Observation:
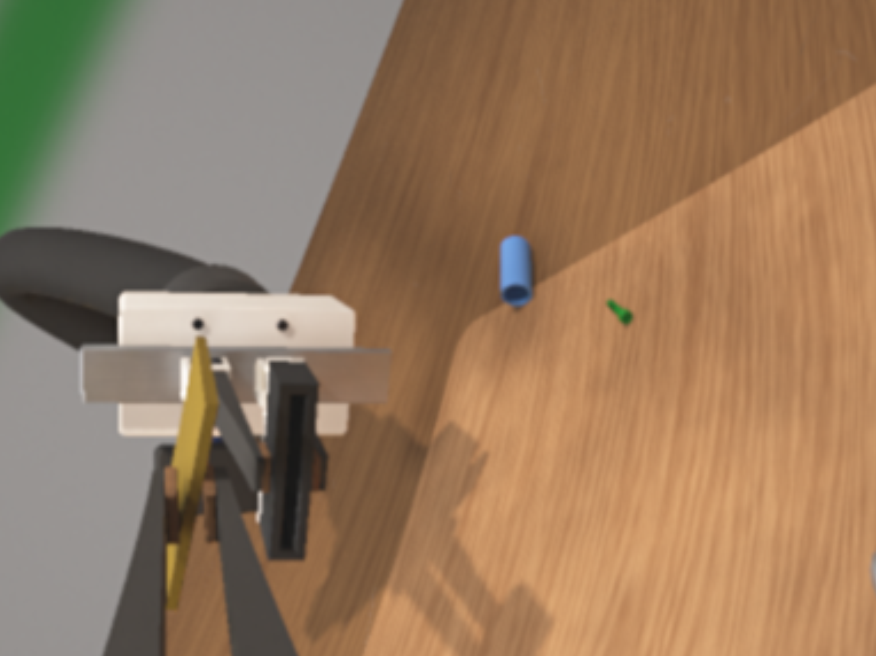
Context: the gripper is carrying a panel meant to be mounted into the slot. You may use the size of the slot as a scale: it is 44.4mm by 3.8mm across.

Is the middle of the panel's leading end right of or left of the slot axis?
Left
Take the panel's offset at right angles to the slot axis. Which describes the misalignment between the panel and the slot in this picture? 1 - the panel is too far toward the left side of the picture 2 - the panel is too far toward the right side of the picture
1
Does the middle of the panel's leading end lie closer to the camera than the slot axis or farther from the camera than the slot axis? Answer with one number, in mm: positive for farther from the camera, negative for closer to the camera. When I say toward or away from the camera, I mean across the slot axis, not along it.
-23.1
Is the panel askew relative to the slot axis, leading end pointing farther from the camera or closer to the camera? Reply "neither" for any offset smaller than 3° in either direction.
neither
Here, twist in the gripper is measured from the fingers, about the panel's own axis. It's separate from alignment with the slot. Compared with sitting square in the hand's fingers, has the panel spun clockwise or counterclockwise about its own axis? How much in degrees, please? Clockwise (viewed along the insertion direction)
Clockwise, 13°
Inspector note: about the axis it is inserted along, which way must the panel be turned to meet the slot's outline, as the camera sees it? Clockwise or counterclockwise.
counterclockwise
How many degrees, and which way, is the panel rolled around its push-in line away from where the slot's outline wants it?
9° clockwise.
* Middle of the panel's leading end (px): (185, 417)
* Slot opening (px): (293, 476)
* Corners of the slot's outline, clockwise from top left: (291, 395), (306, 395), (294, 550), (280, 550)
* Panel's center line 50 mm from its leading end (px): (189, 494)
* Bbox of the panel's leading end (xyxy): [166, 334, 206, 495]
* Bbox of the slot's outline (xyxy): [280, 395, 306, 550]
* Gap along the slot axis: 1.2 mm
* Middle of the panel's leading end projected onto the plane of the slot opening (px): (185, 416)
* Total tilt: 0°
